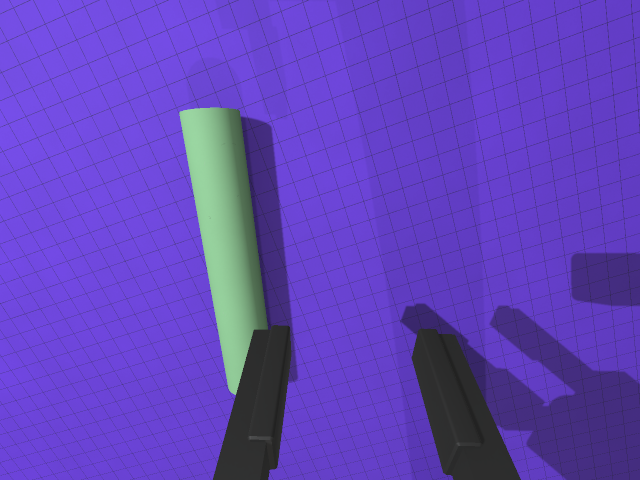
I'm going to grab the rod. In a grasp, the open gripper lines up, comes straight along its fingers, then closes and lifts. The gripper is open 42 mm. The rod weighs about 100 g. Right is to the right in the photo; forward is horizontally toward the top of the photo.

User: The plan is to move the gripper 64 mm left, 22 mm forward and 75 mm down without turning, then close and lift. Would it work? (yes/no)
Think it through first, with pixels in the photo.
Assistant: Open fingertips: (191, 227) and (266, 228)
Their height above the table: 17 mm
Way in: clear.
The fingers overlap it by 14 mm from their tips.
Width at the pads: 29 mm
Once gripped, the pads press on it about 10° from head-on.
Weight: about 100 g
Center of mass: (233, 261)
The pads can hold that.
Answer: yes

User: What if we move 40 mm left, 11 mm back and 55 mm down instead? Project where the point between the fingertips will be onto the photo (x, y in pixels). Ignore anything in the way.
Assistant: (267, 298)

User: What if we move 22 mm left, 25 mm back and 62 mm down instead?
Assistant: (301, 314)

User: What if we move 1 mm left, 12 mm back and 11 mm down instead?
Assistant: (347, 352)

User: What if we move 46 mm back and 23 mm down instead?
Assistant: (345, 399)
